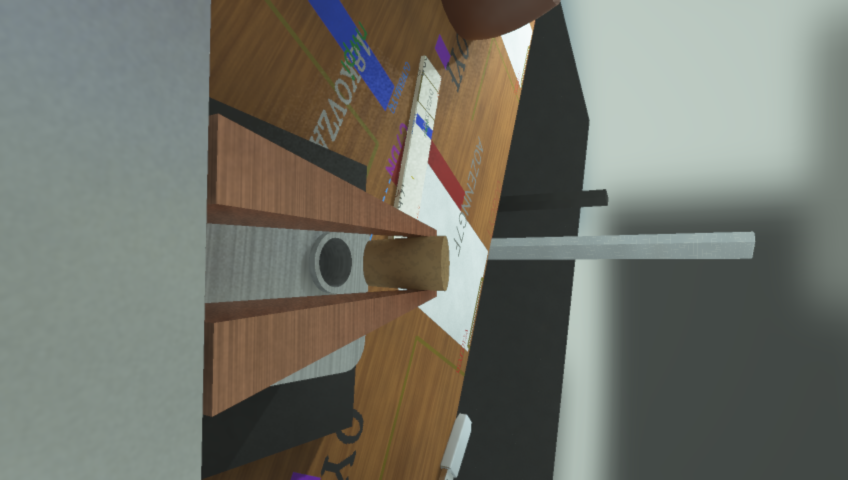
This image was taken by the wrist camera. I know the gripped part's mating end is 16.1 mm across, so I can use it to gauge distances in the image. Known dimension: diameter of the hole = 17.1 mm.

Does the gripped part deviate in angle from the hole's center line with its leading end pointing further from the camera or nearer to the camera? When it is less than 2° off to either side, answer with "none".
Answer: nearer

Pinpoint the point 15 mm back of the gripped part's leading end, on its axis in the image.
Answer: (416, 263)

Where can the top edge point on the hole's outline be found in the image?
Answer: (336, 237)

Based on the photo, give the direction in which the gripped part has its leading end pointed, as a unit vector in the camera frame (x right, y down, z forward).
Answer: [-0.98, 0.01, 0.18]

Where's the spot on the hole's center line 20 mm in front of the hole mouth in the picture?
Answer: (384, 262)

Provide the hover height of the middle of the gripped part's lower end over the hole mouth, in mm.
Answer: 18.1

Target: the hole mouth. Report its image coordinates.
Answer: (336, 262)

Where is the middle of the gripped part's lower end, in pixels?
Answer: (370, 263)

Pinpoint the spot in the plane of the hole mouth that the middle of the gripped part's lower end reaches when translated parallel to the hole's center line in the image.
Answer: (326, 263)

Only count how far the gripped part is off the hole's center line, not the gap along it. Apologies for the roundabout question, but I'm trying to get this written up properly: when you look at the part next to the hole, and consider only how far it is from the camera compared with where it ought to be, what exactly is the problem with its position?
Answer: It's too close to the camera

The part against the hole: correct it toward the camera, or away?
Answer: away

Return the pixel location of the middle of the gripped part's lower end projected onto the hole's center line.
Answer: (379, 262)

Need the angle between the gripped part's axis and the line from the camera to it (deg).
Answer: 72

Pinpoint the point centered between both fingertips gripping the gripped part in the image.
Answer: (432, 263)

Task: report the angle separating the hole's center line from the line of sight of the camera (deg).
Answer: 50

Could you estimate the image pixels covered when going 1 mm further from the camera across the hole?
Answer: 1.9

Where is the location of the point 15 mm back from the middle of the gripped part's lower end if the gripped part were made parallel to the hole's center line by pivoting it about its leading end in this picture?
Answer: (410, 263)
